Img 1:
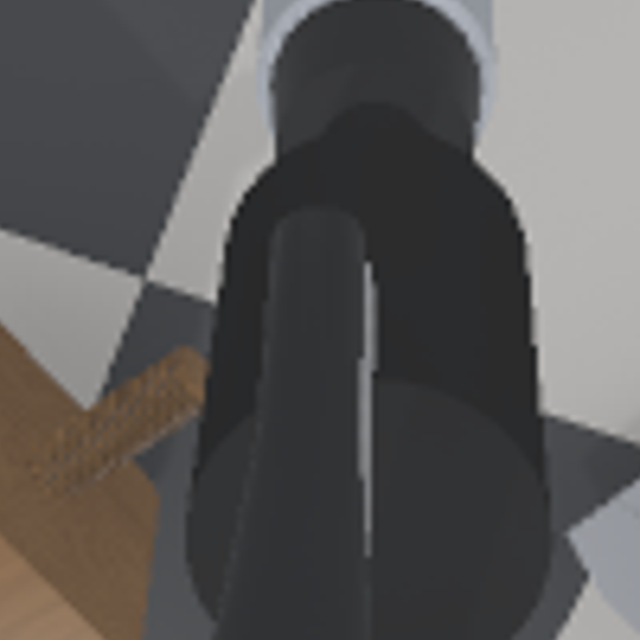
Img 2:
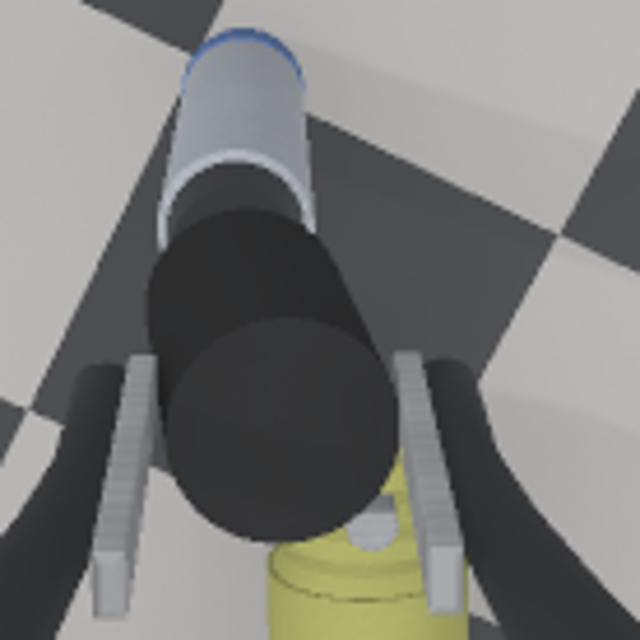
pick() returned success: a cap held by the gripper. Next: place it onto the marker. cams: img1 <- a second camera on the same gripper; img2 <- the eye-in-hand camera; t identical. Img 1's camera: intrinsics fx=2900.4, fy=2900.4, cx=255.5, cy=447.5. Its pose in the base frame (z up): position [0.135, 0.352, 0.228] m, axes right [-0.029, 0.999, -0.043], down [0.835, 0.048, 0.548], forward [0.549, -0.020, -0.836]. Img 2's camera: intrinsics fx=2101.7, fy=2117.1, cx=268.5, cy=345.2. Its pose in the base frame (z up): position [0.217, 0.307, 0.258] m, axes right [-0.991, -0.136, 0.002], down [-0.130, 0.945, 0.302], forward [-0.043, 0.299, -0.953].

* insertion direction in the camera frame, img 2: [0.00, -0.30, 0.95]
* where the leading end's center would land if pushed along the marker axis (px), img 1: (377, 179)
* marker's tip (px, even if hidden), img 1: (373, 196)
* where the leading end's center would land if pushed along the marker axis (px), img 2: (245, 272)
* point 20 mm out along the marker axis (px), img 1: (370, 384)
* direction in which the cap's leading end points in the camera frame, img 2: [-0.10, -0.31, 0.95]
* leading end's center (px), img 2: (244, 304)
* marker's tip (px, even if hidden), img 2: (233, 269)
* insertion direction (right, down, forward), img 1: [0.04, -0.55, 0.84]
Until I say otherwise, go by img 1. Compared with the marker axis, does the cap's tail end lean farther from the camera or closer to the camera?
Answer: closer
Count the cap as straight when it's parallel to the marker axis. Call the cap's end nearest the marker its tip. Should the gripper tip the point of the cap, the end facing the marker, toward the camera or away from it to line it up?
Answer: Toward the camera
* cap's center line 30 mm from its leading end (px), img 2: (283, 432)
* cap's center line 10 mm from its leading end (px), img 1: (373, 347)
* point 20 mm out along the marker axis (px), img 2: (230, 339)
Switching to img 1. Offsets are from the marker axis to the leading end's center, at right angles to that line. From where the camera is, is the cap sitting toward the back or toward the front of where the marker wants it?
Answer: front
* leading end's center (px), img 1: (375, 266)
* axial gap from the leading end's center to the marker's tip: 9.8 mm
